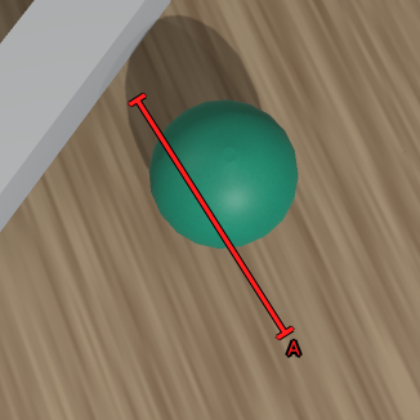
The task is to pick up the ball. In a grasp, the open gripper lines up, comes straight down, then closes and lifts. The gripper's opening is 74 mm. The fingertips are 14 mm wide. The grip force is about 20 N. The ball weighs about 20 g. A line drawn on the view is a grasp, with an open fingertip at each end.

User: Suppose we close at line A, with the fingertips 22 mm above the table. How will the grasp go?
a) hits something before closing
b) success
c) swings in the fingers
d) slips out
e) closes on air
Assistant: b
